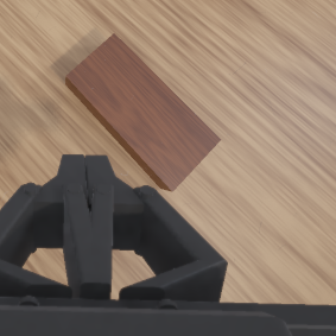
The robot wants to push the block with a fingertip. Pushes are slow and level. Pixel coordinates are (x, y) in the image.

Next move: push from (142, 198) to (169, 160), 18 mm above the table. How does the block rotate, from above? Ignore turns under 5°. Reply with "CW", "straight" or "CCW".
CCW
